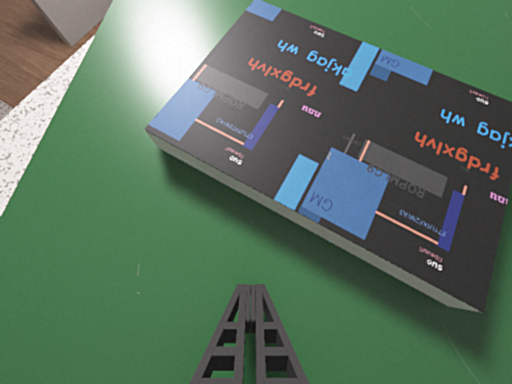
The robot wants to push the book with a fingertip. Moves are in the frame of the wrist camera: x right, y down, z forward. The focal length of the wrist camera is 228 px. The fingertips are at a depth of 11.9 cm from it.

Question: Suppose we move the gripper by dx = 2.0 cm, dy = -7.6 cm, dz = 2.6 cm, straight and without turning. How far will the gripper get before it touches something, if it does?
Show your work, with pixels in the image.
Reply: Path of the gripper's tip: [251, 290] to [282, 153]
Height above the table: 1.0 cm to 1.0 cm
After 4.3 cm, a finger hits the book at [280, 207].
Answer: About 4.3 cm

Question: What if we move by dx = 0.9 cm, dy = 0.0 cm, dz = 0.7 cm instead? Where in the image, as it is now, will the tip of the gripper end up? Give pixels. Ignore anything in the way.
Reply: [267, 285]

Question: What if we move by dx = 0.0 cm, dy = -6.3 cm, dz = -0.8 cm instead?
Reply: [250, 169]

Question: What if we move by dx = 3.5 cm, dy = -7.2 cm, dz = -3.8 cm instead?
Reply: [346, 135]
